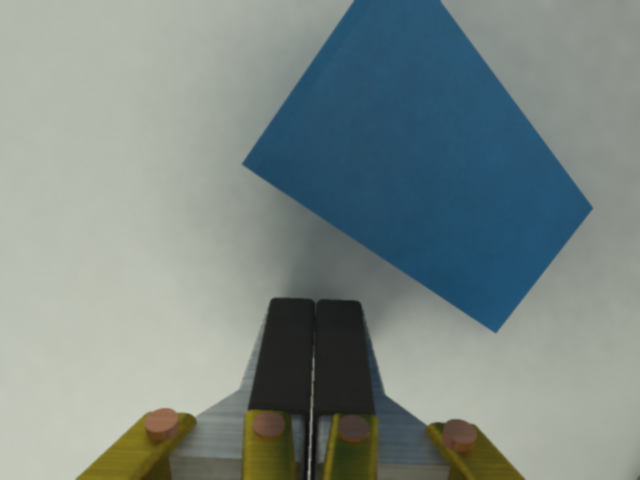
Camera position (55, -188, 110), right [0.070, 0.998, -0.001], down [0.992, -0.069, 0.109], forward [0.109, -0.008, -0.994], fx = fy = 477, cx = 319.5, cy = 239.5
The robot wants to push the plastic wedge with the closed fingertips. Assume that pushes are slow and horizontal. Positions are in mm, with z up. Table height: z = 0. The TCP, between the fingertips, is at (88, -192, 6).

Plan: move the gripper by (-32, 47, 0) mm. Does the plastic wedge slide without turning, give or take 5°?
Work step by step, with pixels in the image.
The push goes from (314, 336) to (521, 178).
In the image, it goes mostly right.
The center of mass is at (409, 163). Projected to the push's height, it's at (402, 165).
The push's line passes below the center of mass.
Pushing right, below the center of mass, turns it counterclockwise.
Answer: No.

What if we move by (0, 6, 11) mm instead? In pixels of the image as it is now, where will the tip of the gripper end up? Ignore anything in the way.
(341, 351)
